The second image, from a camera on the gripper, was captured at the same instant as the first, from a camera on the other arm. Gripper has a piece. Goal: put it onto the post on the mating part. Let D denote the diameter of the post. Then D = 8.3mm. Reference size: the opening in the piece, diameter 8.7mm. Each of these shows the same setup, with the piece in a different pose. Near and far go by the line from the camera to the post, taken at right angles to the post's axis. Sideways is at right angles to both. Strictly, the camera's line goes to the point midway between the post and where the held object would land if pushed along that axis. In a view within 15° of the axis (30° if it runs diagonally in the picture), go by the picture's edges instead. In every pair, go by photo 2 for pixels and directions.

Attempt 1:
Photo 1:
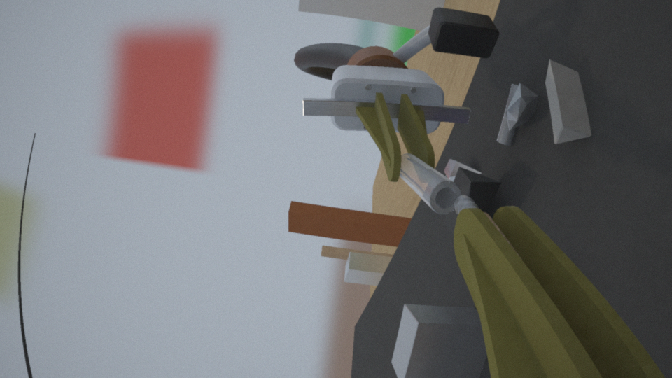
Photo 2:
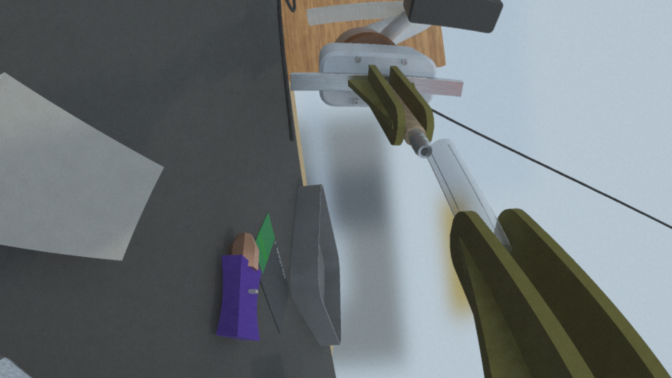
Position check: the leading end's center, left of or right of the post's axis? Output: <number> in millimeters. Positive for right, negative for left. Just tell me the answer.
6

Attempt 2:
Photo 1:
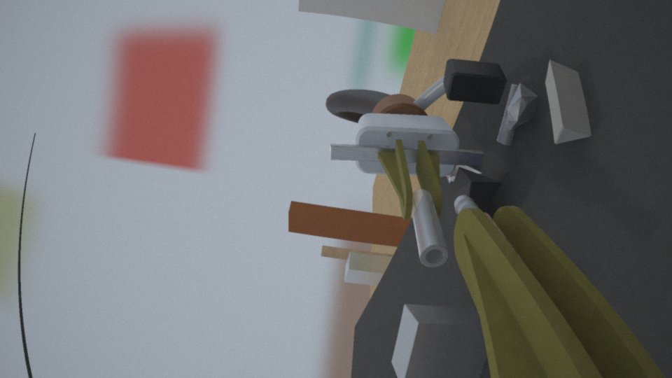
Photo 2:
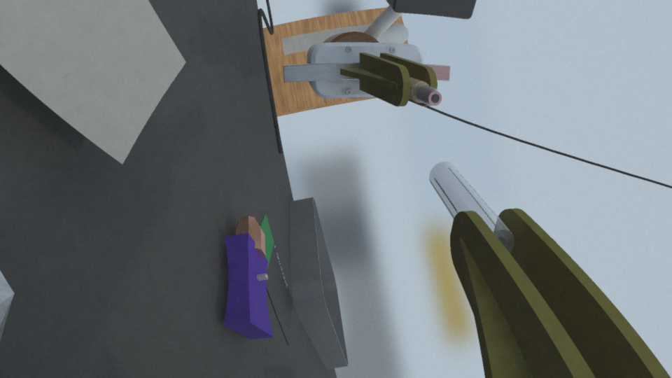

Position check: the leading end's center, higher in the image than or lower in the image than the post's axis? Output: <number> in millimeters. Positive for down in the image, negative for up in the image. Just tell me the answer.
26

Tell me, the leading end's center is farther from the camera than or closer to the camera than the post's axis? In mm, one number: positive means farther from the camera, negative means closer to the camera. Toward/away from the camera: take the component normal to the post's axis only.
21

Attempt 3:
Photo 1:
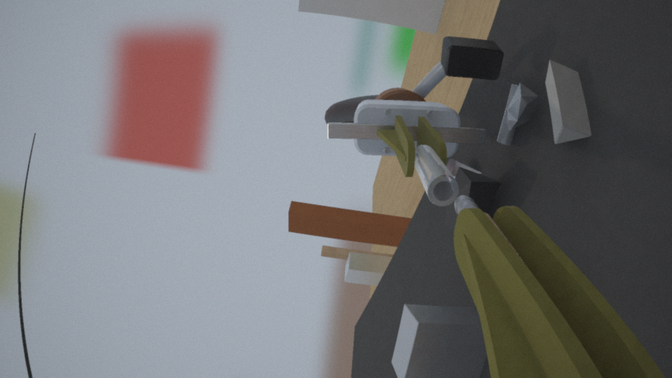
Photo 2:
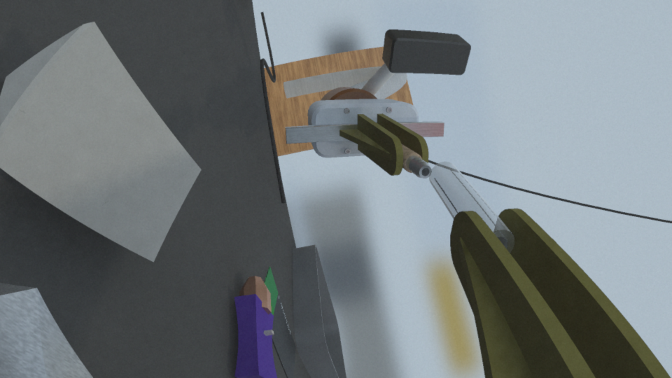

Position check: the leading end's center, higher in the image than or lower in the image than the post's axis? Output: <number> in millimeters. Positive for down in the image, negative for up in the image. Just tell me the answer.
-3

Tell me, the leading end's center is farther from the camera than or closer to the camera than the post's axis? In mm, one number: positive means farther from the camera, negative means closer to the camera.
4

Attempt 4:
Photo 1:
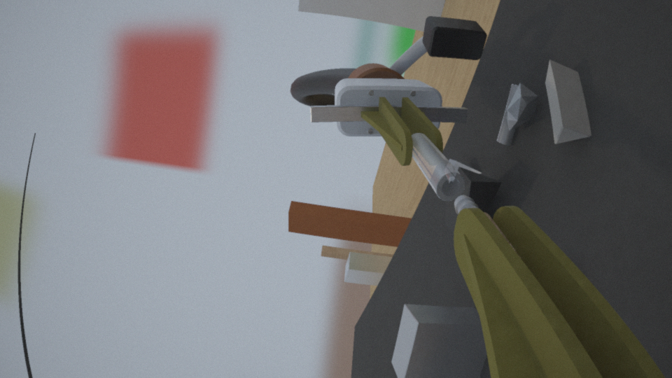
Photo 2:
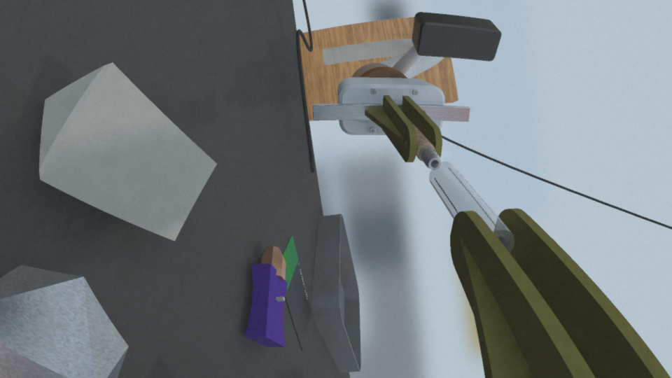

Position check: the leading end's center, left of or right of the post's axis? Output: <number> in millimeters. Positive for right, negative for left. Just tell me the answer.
0

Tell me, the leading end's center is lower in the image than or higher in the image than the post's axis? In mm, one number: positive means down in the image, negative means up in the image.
0

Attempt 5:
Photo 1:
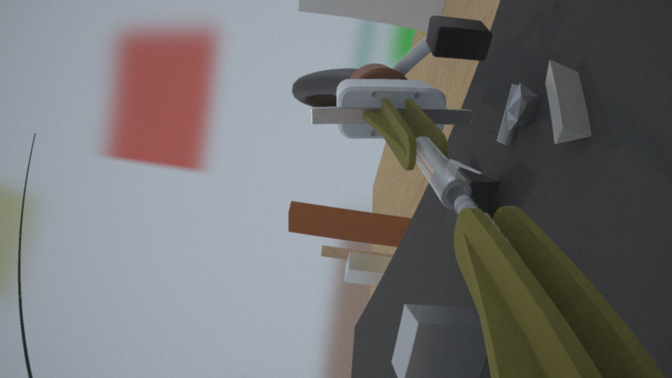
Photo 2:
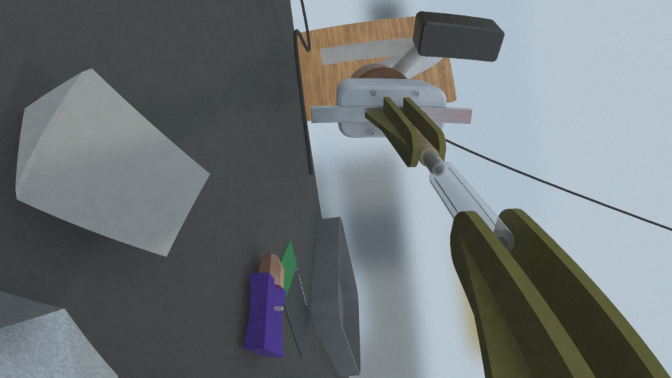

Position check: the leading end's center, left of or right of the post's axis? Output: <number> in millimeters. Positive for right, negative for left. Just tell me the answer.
0

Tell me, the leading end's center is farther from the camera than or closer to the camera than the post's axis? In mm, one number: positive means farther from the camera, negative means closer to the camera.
0
